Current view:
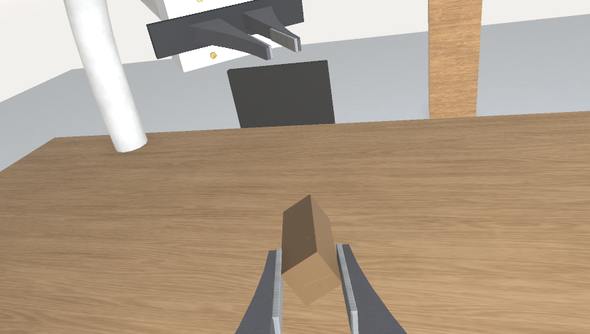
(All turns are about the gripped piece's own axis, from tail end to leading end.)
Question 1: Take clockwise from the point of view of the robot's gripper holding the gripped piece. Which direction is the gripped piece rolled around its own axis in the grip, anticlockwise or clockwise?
anticlockwise
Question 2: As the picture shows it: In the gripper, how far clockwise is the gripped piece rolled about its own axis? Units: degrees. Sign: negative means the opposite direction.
-30.9
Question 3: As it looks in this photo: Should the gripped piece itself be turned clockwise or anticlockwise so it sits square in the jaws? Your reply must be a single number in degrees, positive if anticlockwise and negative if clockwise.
-30.9
